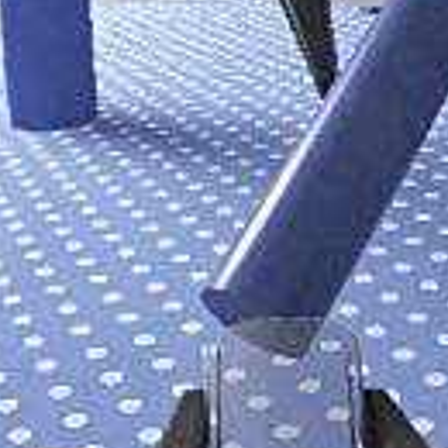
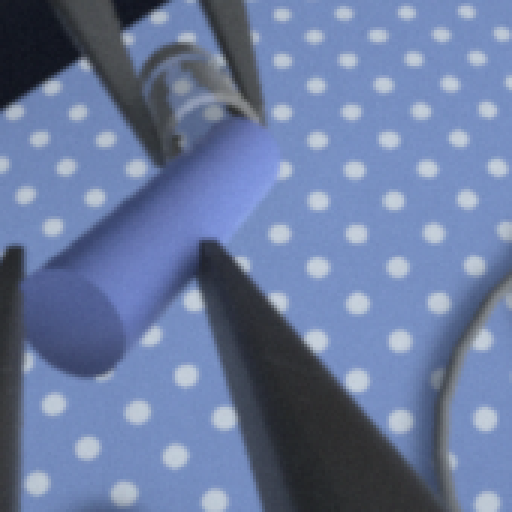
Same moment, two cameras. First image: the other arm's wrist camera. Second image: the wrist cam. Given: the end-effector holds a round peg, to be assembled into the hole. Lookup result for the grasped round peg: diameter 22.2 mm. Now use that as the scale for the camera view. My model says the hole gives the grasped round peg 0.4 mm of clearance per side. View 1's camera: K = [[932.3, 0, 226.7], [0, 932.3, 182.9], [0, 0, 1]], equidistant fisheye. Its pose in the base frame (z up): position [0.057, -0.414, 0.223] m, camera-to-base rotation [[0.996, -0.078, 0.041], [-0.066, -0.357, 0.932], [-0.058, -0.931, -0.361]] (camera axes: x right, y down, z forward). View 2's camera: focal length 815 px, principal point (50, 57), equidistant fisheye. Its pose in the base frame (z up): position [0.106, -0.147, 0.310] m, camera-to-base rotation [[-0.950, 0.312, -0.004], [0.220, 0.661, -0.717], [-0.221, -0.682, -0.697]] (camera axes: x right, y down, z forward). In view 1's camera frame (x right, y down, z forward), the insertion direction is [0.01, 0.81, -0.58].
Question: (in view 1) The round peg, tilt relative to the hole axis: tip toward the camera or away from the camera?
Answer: Away
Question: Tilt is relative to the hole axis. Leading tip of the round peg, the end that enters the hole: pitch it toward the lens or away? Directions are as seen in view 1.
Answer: Toward the lens
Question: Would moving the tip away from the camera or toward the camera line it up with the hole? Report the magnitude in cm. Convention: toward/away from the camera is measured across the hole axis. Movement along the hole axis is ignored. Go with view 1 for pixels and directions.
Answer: Toward, 0.34 cm
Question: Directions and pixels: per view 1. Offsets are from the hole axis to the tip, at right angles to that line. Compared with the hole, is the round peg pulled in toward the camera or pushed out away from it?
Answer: Pushed out
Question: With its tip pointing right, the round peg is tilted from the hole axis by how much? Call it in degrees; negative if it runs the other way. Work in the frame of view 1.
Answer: -31
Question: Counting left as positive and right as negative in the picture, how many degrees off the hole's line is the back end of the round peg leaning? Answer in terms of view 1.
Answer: -31°
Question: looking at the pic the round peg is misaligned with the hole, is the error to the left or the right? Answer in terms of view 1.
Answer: to the left
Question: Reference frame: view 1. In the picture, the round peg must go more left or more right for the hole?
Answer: More right
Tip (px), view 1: (252, 324)
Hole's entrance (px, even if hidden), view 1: (282, 351)
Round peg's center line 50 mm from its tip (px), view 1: (372, 122)
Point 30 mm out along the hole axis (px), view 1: (277, 209)
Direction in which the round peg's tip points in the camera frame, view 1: [-0.50, 0.76, -0.41]
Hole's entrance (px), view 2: (213, 142)
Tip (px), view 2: (240, 157)
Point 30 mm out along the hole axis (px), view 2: (236, 181)
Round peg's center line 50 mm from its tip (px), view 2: (160, 237)
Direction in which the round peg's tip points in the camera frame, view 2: [0.53, -0.23, 0.82]
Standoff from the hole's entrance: 0.72 cm
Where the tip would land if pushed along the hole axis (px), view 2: (234, 148)
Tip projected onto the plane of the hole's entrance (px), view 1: (253, 360)
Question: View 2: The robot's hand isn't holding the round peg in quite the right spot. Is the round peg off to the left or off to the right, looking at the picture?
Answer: It's off to the right.
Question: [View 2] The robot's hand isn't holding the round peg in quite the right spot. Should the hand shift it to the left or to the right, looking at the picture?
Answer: It should shift it to the left.
